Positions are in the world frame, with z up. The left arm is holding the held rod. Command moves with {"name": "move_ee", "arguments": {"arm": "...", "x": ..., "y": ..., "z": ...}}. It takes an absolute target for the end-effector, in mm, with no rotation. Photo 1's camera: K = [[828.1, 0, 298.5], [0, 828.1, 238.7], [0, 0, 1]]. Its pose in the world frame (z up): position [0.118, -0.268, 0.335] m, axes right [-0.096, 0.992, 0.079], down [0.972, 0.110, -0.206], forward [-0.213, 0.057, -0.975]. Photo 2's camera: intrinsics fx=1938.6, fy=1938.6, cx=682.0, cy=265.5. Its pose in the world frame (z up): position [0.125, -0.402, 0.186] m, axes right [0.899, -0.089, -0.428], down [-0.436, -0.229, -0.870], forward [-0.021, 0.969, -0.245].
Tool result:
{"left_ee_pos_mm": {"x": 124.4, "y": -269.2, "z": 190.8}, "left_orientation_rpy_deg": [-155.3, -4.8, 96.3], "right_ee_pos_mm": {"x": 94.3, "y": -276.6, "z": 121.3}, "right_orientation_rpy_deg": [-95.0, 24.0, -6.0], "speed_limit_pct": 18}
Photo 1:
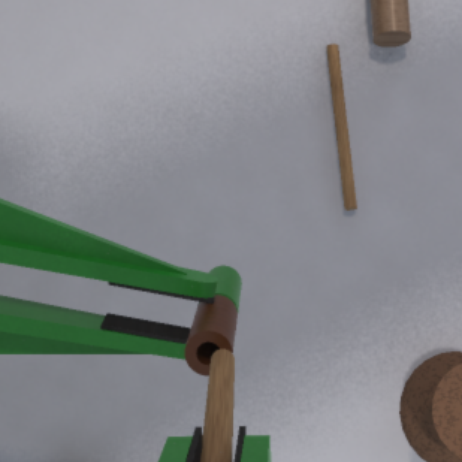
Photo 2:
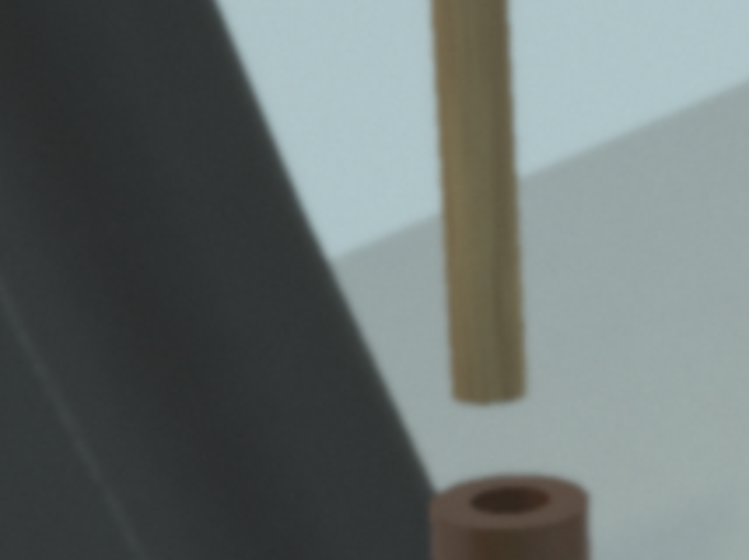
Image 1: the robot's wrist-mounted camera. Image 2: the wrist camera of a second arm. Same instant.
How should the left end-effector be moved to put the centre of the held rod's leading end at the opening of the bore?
{"name": "move_ee", "arguments": {"arm": "left", "x": 122.8, "y": -272.7, "z": 184.3}}

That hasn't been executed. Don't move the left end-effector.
{"name": "move_ee", "arguments": {"arm": "left", "x": 124.4, "y": -269.2, "z": 190.8}}
